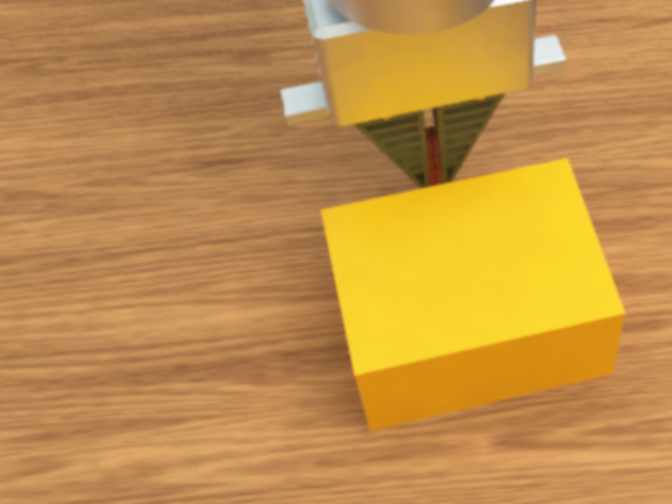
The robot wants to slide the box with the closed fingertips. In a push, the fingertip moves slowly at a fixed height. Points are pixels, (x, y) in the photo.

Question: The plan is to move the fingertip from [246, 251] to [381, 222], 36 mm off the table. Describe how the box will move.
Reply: It slides, and turns clockwise by about 15° (seen from above).
